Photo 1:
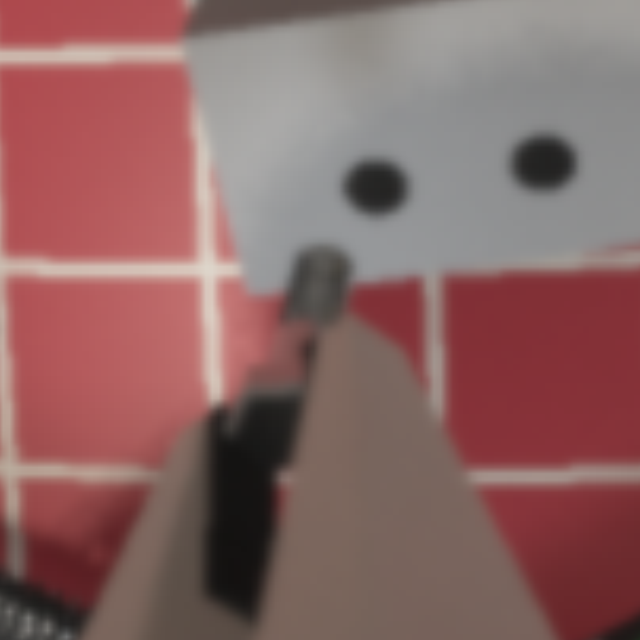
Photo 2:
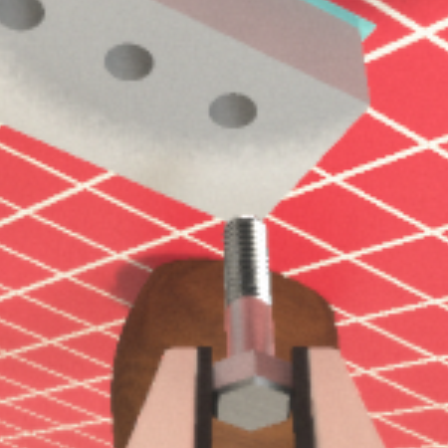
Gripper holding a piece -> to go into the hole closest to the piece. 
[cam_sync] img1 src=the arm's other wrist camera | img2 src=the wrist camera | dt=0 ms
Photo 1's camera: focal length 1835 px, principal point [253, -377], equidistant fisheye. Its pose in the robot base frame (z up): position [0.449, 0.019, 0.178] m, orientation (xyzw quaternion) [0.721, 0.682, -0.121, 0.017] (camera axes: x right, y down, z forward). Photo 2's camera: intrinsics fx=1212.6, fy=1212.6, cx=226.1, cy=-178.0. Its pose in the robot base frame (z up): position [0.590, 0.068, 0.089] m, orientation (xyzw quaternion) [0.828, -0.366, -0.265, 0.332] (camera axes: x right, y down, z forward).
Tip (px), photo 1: [324, 267]
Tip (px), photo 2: [244, 228]
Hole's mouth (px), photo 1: [376, 187]
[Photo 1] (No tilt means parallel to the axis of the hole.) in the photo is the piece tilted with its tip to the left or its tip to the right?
right
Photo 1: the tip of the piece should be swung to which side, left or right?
left
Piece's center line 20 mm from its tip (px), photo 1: [287, 419]
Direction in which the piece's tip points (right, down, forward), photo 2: [-0.03, -0.53, 0.85]
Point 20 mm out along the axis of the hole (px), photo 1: [357, 317]
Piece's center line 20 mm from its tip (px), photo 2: [252, 393]
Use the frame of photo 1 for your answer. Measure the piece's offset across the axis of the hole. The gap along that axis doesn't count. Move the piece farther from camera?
Yes
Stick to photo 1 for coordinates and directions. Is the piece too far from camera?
No
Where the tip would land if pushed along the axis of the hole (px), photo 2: [243, 129]
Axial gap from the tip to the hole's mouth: 15.2 mm
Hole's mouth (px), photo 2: [233, 111]
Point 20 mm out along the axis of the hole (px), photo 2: [233, 244]
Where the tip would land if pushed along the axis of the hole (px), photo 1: [340, 173]
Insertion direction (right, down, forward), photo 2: [0.00, -0.51, 0.86]
